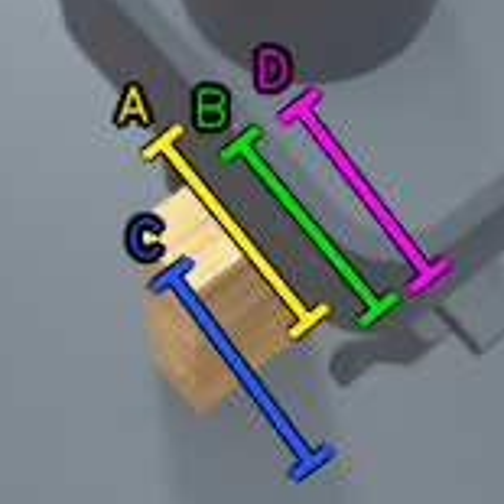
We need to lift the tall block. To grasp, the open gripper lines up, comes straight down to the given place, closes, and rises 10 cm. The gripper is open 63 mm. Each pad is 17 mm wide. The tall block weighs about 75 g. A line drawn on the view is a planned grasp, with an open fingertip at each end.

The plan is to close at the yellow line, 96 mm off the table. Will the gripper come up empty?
No.
